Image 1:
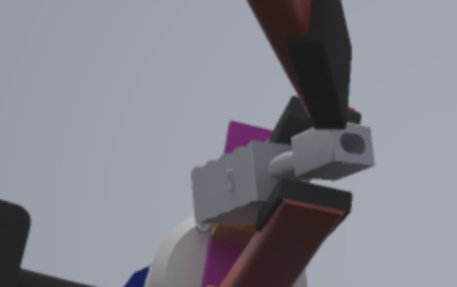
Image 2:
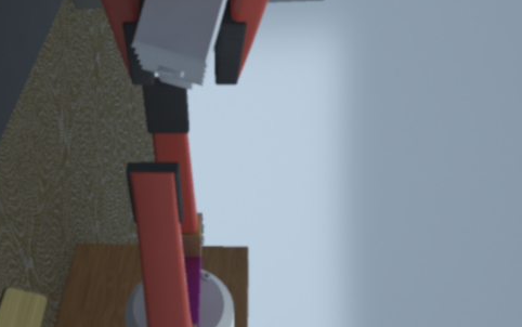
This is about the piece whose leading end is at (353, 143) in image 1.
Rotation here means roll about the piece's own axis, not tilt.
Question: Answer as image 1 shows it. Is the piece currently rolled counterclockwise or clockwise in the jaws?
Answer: Counterclockwise

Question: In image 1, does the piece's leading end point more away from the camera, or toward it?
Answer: Toward
